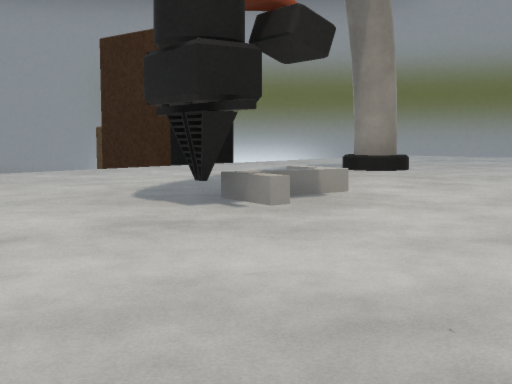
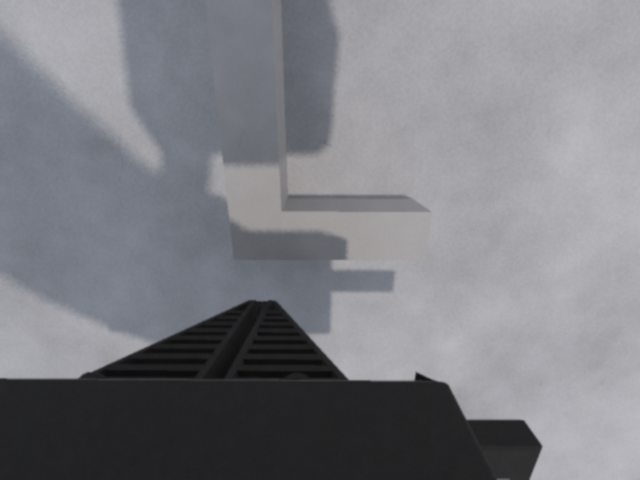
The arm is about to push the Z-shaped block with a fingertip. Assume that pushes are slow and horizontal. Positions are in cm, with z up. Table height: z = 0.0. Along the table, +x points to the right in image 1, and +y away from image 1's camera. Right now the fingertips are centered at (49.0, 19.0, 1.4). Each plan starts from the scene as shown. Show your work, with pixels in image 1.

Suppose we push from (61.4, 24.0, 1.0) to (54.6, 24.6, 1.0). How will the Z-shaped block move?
Center of mass: (288, 182)
Path: (366, 180) to (278, 180)
Looking along the push, its line passes 1.3 cm right of the center of mass.
Pushing on the right turns it counterclockwise.
Answer: It slides, and turns counterclockwise by about 30° (seen from above).

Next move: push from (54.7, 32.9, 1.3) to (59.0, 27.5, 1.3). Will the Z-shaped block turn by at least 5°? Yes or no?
Center of mass: (288, 182)
Path: (277, 170) to (330, 174)
Looking along the push, its line passes 5.7 cm left of the center of mass.
Pushing on the left turns it clockwise.
Answer: Yes

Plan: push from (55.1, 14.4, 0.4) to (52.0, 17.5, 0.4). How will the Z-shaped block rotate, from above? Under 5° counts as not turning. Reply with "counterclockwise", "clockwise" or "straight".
Center of mass: (288, 182)
Path: (293, 200) to (244, 195)
Looking along the push, its line passes 6.3 cm left of the center of mass.
Pushing on the left turns it clockwise.
Answer: clockwise
